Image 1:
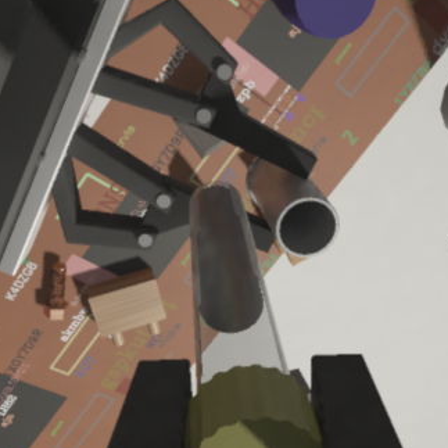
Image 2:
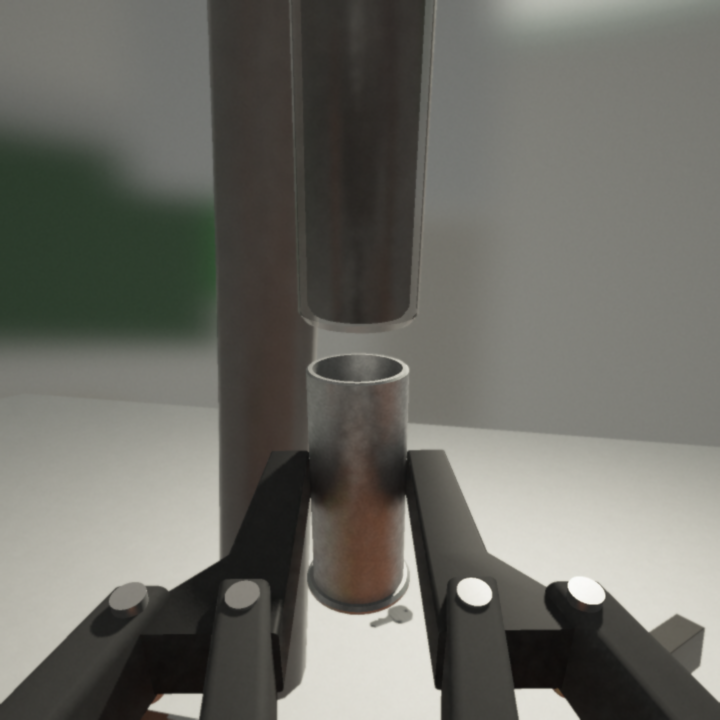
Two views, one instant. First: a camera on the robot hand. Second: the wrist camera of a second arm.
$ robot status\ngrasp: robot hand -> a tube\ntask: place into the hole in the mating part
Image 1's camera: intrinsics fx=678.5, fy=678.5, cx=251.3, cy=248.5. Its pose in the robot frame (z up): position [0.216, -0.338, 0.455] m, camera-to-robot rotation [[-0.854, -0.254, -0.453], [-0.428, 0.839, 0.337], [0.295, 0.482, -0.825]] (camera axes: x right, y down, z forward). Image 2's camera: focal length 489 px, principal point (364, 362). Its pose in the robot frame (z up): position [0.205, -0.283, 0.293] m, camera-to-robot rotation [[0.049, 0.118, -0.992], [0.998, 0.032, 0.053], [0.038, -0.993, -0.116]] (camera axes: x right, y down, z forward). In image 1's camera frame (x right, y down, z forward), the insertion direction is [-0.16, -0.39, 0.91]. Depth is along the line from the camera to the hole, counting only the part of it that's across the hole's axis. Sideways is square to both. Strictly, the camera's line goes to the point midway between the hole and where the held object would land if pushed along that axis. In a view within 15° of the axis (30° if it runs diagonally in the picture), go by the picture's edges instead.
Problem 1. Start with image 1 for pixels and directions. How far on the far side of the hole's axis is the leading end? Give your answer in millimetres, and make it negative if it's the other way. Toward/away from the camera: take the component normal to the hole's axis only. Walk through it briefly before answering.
Image 1: leading end at (216, 205), hole at (307, 228)
Image 2: leading end at (358, 317), hole at (357, 366)
Let g be the gap along the axis, d the offset away from image 1's camera, and s the offset to the right in image 1
s ≈ -20.9 mm
In image 1 it looks -19.0 mm out along the axis: 0.43 g + 0.9 d + 0.1 s = -19.0
In image 2 it looks 6.2 mm out along the axis: 0.95 g + 0.24 d + 0.18 s = 6.2
Solving: g = 17.3 mm, d = -27.1 mm
=> -27.1
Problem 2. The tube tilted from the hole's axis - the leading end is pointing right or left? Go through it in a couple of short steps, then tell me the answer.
Leading end at (216, 205)
50 mm back along its center line: (228, 283)
If it were straight, that would be at (243, 284)
The difference has a component of 12.5 px left
At about 4.78 px/mm, that's 12.5 / 4.78 = 2.6 mm
Its back end leans asin(2.6 / 50) = 3° that way, so its leading end points right
=> Right
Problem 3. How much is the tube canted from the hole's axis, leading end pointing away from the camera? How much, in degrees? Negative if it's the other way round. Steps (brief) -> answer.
Leading end at (216, 205)
50 mm back along its center line: (228, 283)
If it were straight, that would be at (243, 284)
The difference has a component of 8.2 px towards the camera
At about 4.28 px/mm, that's 8.2 / 4.28 = 1.9 mm
Its back end leans asin(1.9 / 50) = 2° that way, so its leading end points away from the camera
=> 2
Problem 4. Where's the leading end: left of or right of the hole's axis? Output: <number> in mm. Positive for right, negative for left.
-20.9
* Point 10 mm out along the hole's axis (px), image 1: (315, 240)
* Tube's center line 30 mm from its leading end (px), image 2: (362, 39)
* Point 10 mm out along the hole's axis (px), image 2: (357, 318)
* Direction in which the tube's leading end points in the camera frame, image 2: [-0.02, 0.94, 0.35]
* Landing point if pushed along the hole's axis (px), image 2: (358, 441)
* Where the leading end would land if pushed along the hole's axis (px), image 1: (209, 186)
